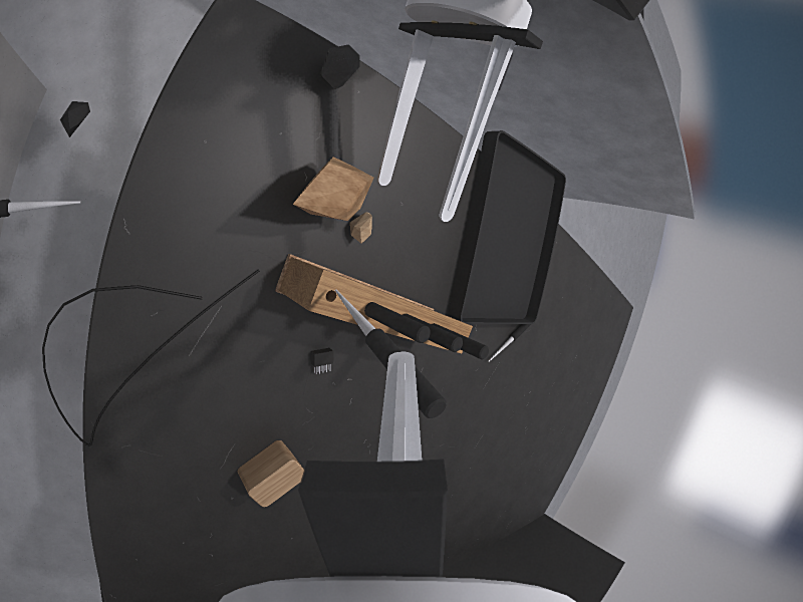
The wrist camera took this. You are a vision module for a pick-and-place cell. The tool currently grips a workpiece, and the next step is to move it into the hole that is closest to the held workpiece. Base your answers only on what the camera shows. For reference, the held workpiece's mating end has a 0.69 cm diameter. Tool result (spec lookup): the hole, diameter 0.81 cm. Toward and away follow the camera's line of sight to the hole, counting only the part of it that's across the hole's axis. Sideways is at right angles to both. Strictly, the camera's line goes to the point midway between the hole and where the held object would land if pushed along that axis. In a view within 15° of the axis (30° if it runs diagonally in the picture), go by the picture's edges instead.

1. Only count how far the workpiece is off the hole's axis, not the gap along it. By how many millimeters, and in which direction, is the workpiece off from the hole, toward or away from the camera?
3.8 mm toward the camera
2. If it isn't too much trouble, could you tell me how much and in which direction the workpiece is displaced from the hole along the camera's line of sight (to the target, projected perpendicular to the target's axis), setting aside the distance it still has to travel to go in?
3.8 mm toward the camera
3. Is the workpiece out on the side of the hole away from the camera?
No
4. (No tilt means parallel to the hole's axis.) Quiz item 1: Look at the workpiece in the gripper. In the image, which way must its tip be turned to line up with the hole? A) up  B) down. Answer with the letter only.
B
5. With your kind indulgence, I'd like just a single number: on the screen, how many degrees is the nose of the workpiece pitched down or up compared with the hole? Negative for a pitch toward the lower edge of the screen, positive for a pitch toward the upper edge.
+14°
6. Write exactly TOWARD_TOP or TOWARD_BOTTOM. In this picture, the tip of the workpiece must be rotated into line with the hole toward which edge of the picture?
TOWARD_BOTTOM
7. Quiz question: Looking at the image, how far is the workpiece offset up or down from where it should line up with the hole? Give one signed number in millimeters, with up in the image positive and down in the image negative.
+4.7 mm
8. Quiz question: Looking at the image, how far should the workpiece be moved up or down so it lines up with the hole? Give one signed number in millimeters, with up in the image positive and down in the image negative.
-4.7 mm
